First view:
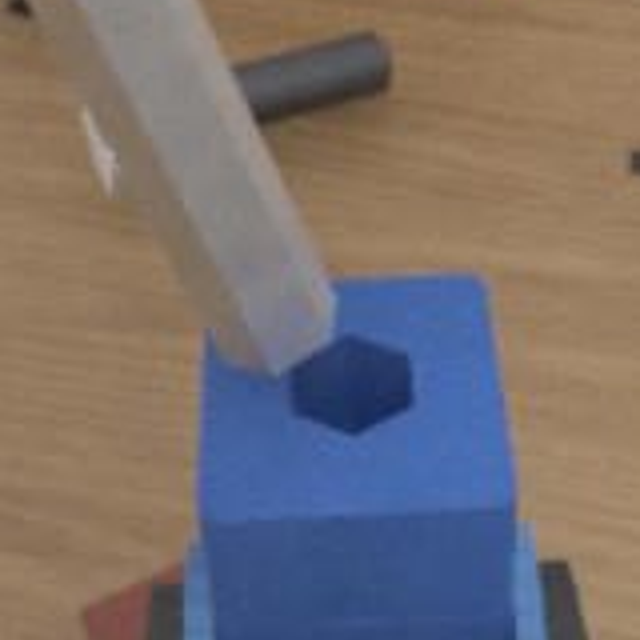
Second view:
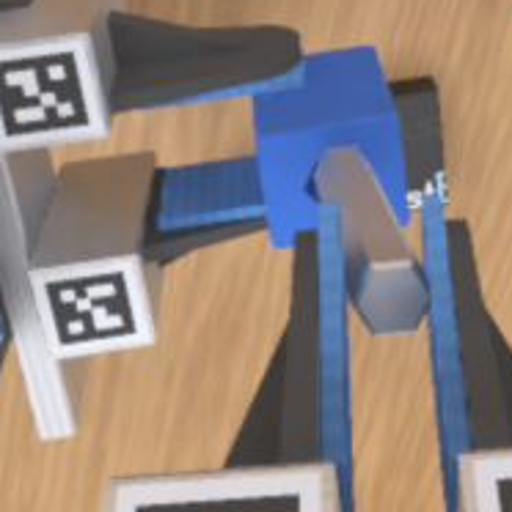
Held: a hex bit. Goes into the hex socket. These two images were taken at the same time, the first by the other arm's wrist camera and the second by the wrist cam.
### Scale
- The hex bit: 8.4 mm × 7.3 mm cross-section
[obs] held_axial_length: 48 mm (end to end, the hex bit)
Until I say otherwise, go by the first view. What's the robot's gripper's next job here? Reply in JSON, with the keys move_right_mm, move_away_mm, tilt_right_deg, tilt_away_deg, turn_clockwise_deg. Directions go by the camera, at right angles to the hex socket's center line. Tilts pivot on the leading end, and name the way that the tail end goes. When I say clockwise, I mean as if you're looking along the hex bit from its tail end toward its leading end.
{"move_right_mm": 4.2, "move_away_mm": -1.4, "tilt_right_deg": 17, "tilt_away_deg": -3, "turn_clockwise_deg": -6}
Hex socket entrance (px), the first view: (351, 383)
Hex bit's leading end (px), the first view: (283, 334)
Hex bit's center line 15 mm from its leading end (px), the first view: (194, 159)
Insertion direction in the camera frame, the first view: [0.04, 0.78, 0.62]
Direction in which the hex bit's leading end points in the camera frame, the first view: [0.33, 0.75, 0.57]
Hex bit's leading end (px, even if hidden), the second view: (342, 171)
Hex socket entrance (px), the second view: (334, 184)
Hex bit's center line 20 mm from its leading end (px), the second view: (359, 213)
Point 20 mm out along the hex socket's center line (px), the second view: (350, 269)
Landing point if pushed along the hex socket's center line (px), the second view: (339, 158)
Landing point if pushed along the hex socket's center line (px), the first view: (287, 372)
